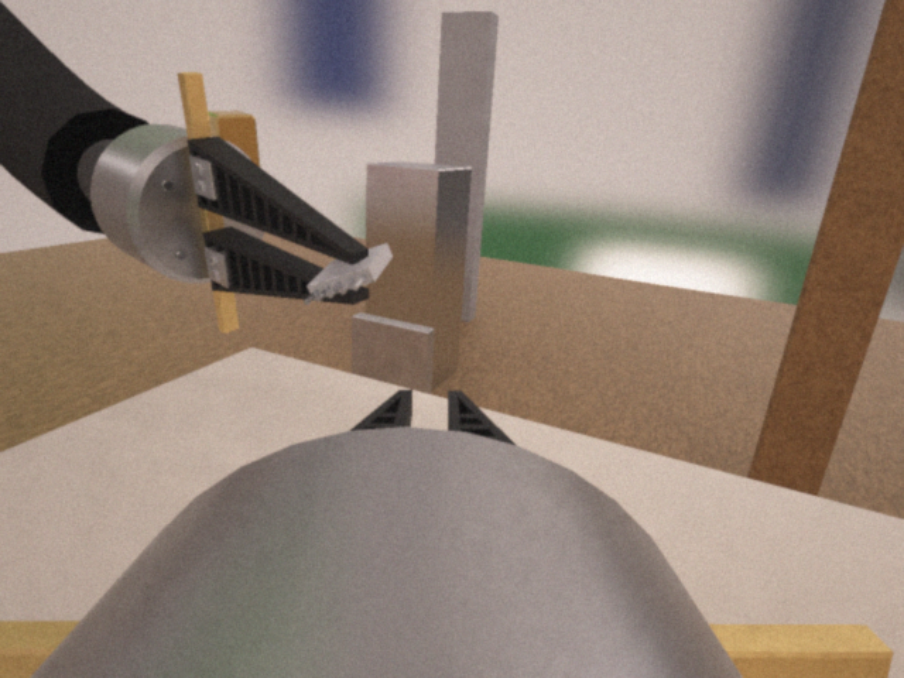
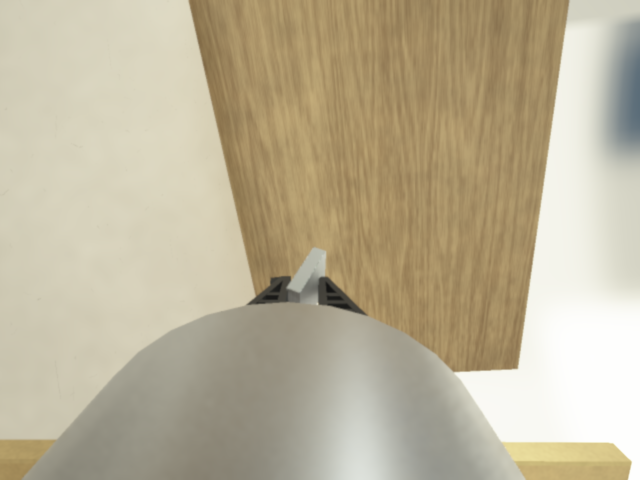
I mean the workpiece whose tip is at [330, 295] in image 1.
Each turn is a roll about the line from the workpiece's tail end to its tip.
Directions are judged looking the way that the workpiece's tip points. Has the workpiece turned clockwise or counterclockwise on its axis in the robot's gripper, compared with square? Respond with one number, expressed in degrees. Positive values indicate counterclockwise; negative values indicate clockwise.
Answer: -24
